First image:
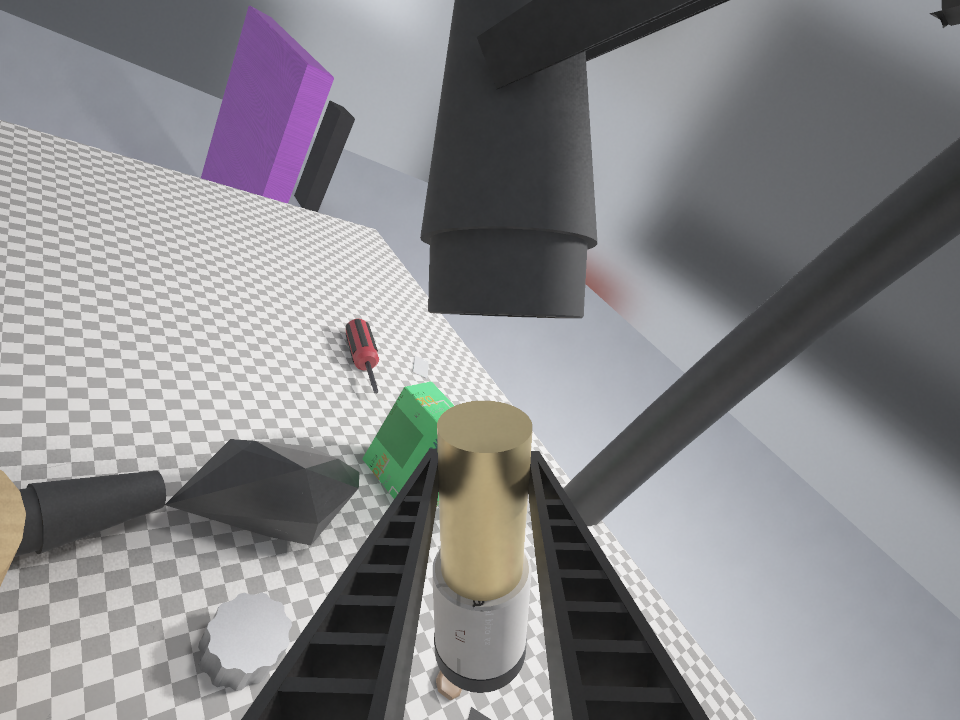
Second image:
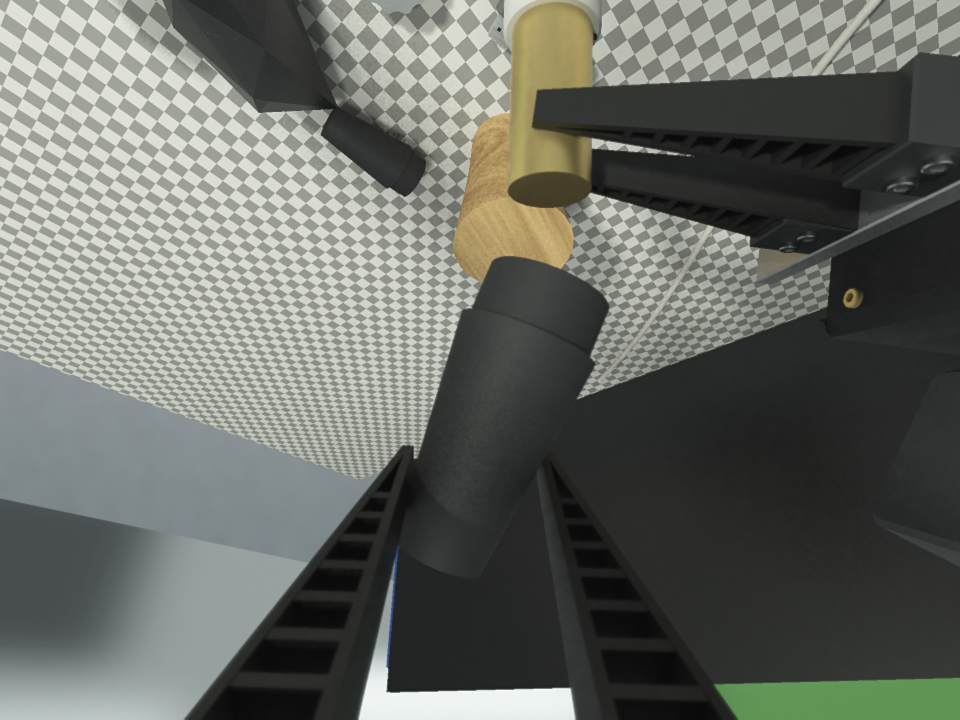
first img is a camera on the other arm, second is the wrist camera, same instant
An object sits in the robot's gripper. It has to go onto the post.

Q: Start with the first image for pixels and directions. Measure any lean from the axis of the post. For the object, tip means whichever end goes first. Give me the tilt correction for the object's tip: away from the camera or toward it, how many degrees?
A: Away from the camera, 21°
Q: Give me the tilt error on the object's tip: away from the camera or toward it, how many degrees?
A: Toward the camera, 21°
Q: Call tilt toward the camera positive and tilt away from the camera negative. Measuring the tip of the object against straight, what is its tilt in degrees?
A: +21°
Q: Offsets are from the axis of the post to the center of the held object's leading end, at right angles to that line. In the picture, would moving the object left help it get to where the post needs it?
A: Yes
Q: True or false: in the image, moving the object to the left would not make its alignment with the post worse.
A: True
